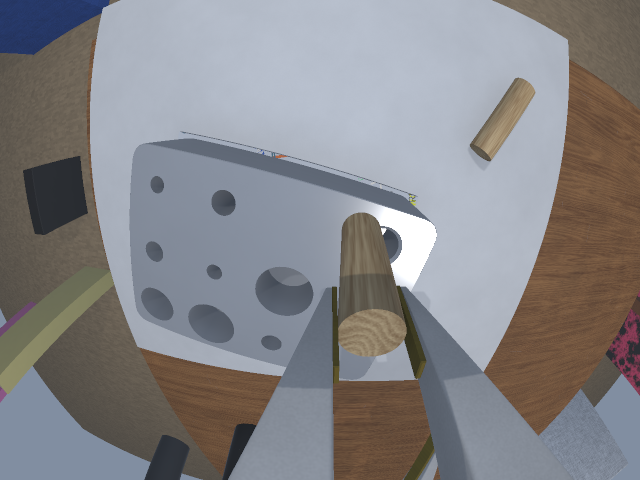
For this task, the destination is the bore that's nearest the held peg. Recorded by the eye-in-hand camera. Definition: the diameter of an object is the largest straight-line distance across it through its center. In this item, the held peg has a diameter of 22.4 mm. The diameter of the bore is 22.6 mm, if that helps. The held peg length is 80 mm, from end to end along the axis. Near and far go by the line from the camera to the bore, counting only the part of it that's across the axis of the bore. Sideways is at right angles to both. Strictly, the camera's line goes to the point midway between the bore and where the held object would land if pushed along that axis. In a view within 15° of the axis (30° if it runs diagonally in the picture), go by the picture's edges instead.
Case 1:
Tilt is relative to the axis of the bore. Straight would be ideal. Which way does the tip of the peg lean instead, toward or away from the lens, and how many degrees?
Toward the lens, 3°
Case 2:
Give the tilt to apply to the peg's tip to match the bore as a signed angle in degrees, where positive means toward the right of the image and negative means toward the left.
-4°
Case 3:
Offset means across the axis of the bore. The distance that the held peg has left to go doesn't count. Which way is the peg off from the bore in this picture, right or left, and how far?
Left, 8 mm
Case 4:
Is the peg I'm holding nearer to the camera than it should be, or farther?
It's nearer than it should be.
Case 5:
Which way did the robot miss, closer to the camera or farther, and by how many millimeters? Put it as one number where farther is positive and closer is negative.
-15 mm
